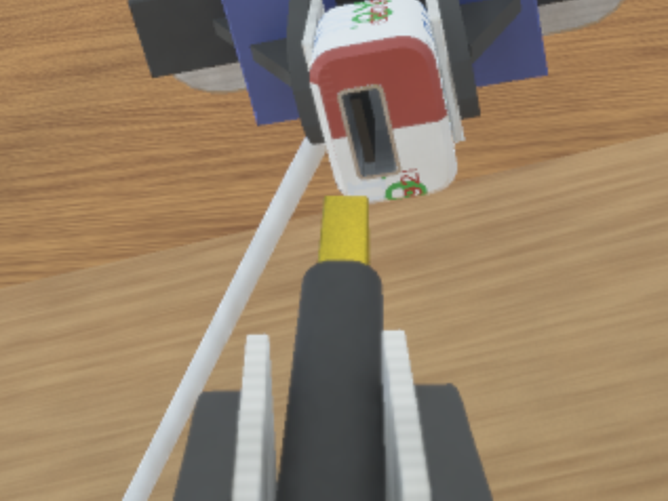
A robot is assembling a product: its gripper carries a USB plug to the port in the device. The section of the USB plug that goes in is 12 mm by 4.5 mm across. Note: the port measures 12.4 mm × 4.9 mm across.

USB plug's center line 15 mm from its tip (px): (342, 352)
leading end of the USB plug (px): (347, 245)

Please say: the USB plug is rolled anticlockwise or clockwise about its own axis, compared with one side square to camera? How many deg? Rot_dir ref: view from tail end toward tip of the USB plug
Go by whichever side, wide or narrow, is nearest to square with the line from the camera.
3.5° anticlockwise
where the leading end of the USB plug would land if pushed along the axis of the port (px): (353, 127)

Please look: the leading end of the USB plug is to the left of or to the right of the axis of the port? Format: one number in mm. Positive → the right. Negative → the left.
-2
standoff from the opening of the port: 25 mm
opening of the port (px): (369, 133)

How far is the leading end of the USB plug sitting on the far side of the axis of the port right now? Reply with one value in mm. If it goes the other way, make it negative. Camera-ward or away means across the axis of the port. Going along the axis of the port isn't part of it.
-1

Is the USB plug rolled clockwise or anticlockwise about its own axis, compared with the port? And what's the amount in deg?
11.2° clockwise

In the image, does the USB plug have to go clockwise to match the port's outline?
No.
